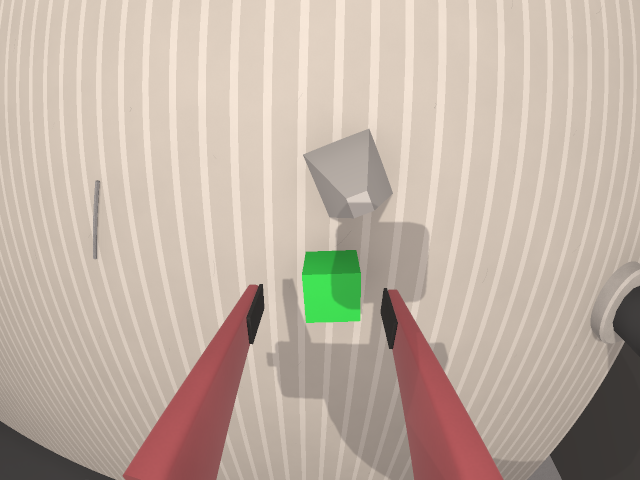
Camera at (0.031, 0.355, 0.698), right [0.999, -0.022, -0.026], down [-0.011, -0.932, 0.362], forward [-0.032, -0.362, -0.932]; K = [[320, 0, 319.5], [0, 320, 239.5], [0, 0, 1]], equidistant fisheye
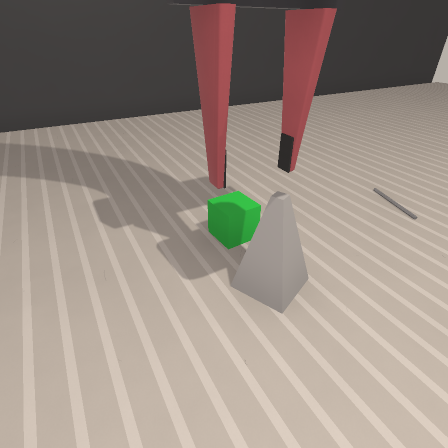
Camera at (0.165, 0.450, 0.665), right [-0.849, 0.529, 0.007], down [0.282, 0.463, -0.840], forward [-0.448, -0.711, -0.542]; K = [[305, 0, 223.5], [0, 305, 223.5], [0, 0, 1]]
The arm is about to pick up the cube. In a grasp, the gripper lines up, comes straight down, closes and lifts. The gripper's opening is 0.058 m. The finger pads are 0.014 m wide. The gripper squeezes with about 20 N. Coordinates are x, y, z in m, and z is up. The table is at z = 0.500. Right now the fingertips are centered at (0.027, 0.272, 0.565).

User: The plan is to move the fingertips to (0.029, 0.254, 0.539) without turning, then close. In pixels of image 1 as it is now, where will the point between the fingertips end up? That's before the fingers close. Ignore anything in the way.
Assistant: (327, 302)

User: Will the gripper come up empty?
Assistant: Yes.

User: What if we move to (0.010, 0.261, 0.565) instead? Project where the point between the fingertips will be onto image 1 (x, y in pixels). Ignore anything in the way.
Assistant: (289, 317)

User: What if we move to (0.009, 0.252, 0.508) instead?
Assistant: (298, 280)

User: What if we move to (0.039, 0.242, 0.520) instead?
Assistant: (343, 301)

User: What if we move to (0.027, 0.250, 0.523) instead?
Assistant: (324, 293)

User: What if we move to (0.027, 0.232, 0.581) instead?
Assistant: (323, 380)

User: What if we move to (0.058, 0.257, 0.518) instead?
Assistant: (372, 279)

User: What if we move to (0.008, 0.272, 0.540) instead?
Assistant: (291, 275)

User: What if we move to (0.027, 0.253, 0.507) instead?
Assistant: (324, 277)
